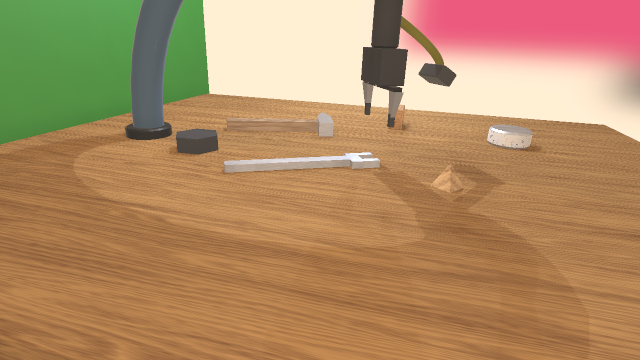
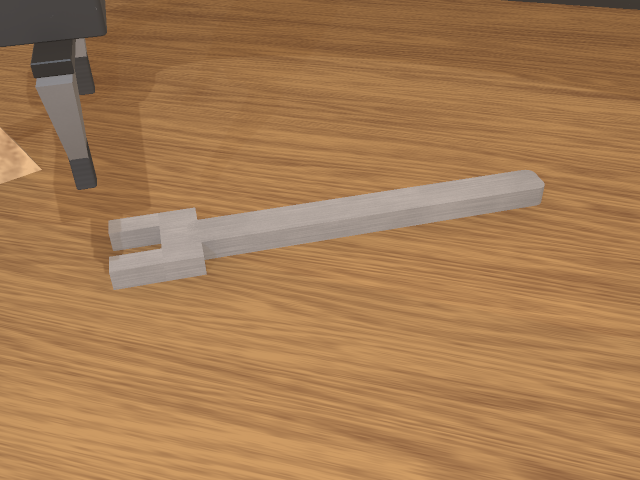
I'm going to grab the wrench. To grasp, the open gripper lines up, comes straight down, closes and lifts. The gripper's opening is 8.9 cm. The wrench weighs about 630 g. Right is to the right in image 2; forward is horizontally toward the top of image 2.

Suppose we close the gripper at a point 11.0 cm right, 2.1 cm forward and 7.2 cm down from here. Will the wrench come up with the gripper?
Yes
